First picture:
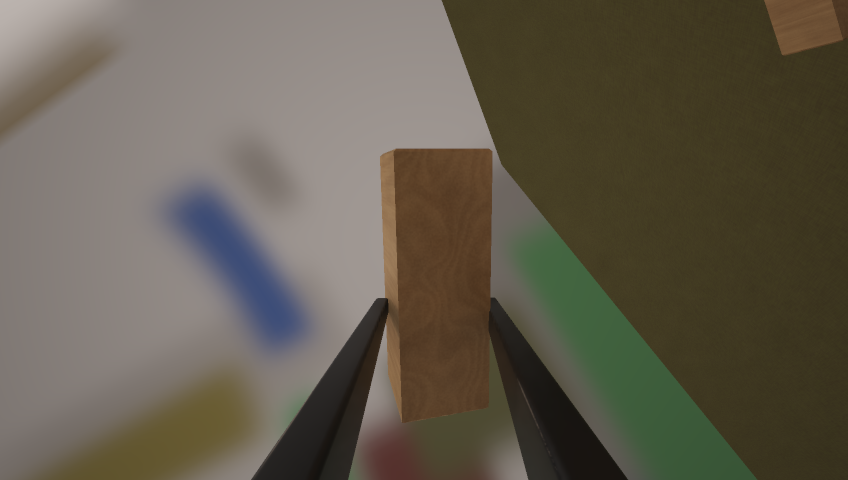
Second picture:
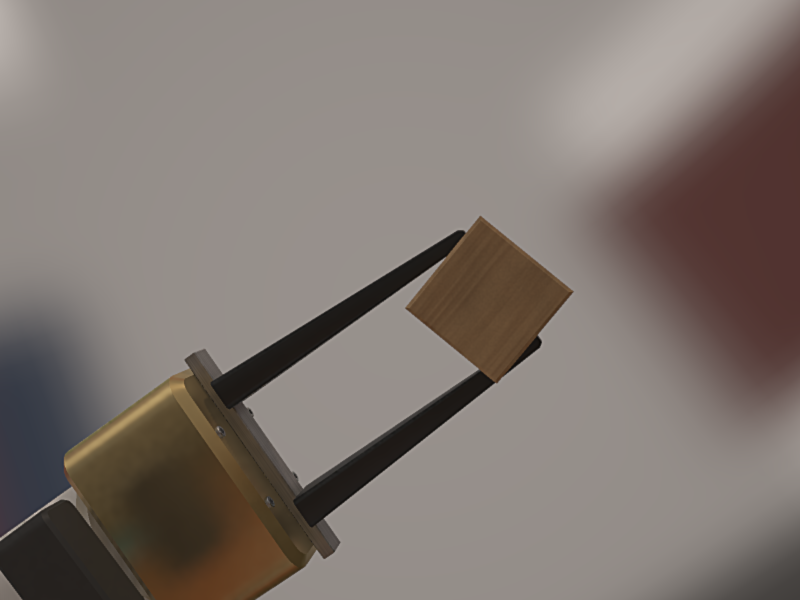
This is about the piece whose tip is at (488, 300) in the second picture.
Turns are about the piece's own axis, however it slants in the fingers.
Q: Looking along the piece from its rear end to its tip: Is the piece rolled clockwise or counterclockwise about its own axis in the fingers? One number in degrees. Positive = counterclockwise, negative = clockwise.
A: -16
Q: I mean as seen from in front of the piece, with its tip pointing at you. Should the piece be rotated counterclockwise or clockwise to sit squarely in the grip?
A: clockwise
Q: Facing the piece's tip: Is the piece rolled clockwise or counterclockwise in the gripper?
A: counterclockwise
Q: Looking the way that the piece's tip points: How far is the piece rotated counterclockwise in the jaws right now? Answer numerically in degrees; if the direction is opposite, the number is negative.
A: -16
